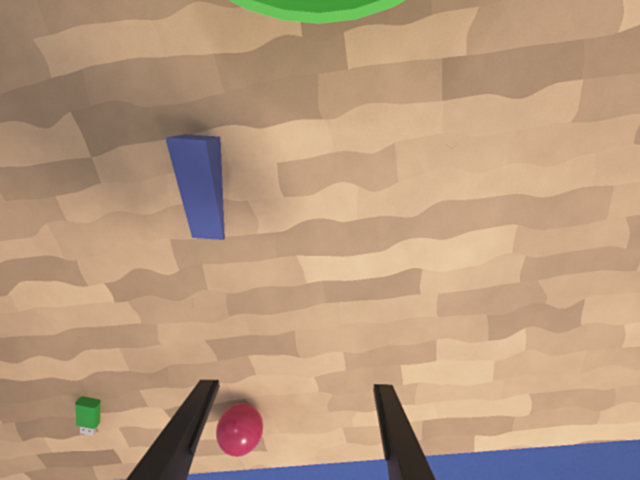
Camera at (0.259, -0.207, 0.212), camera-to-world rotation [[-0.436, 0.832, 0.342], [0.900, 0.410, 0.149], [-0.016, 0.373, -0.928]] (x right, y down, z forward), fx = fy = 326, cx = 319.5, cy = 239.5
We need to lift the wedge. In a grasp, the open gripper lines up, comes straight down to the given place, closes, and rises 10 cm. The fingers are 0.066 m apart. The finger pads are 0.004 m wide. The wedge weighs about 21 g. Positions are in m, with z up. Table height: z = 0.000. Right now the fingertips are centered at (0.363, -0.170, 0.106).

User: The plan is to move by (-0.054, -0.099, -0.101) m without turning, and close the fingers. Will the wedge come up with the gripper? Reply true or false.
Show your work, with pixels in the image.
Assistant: Open fingertips: (145, 139) and (252, 141)
Their height above the table: 0.005 m
Way in: clear.
The fingers overlap it by 0.022 m from their tips.
Width at the pads: 0.021 m
Once gripped, the pads press on it head-on.
Weight: about 21 g
Center of mass: (200, 178), 0.023 m horizontally from the middle of where it's gripped
The pads can hold that.
Answer: true

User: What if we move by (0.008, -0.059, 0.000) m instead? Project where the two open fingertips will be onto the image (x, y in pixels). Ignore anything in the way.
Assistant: (78, 346) and (238, 350)

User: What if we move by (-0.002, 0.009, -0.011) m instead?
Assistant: (246, 367) and (389, 371)

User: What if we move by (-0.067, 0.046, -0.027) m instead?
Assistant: (381, 271) and (526, 274)

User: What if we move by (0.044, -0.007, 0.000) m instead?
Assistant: (175, 441) and (314, 444)
